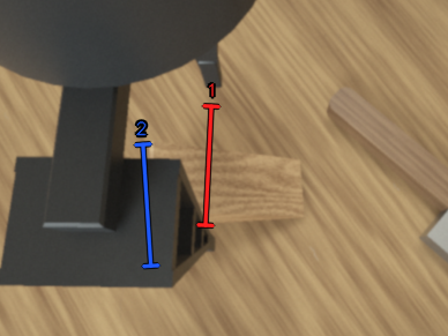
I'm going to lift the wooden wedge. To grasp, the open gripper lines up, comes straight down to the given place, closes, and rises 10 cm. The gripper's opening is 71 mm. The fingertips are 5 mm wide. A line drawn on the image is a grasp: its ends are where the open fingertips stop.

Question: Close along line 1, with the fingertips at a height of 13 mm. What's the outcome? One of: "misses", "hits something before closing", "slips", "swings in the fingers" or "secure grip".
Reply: secure grip
